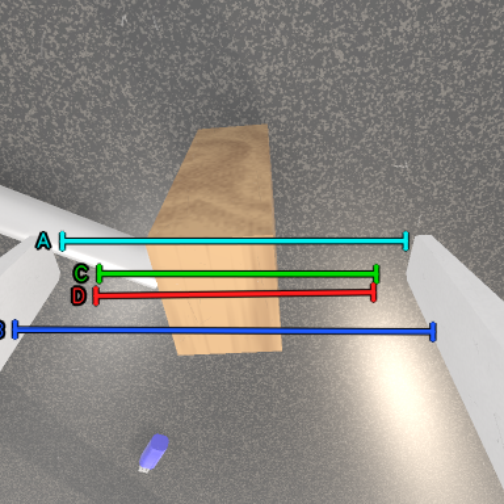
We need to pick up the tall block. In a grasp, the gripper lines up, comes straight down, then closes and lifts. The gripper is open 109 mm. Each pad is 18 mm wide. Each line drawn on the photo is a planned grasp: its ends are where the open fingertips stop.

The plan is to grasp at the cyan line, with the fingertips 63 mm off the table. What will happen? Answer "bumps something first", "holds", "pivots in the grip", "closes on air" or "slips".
holds
